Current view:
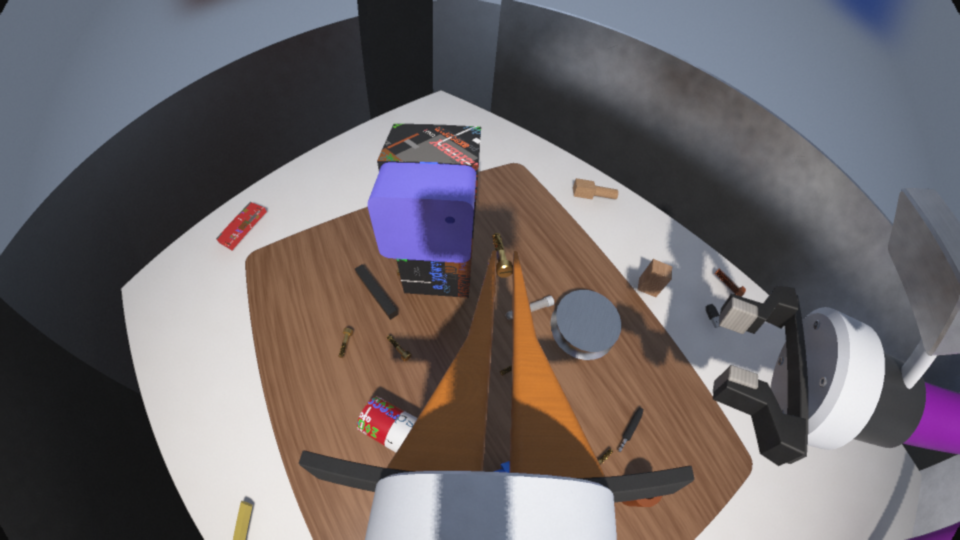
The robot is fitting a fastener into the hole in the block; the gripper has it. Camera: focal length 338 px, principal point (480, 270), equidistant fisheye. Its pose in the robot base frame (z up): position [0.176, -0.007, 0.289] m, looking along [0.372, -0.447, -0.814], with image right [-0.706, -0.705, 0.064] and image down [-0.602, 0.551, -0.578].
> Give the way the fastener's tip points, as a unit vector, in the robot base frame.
[0.79, -0.60, -0.11]

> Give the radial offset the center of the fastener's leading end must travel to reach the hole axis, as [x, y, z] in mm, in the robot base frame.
[20.3, 18.8, 2.8]

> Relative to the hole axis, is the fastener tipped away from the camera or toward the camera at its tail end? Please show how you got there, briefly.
If it were straight, the fastener would be seen about 49° from end-on
It's seen about 44° from end-on
Its tail end leans 49 - 44 = 5° toward the camera, so its tip points away from the camera
Answer: Toward

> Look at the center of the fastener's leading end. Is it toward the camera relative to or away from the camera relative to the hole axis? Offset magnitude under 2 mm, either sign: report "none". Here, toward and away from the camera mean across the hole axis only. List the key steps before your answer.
Tip at (496, 235), hole at (450, 220)
Gap along the axis ≈ 7.3 mm
Pushed straight in, it lands at (496, 226)
Its miss has a component of 3.4 px away from the camera
Scale that way ≈ 1.15 px/mm
Offset = 3.4 / 1.15 = 3.0 mm
Answer: Away

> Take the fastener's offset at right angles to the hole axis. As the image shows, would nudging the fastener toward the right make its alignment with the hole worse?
Yes

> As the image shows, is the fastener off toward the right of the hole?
Yes
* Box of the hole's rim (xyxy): [445, 216, 455, 223]
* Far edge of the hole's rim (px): (450, 223)
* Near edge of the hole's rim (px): (450, 216)
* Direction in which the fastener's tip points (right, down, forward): [-0.14, -0.75, 0.65]
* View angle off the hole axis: 47°
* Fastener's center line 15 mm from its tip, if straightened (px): (496, 255)
